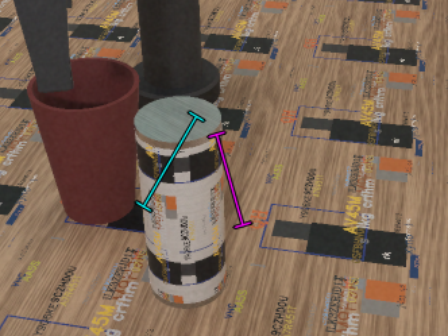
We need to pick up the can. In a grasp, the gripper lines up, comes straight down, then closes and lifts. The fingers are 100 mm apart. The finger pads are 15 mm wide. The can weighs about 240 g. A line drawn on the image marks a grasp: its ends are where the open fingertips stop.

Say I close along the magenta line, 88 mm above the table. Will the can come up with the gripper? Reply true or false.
false
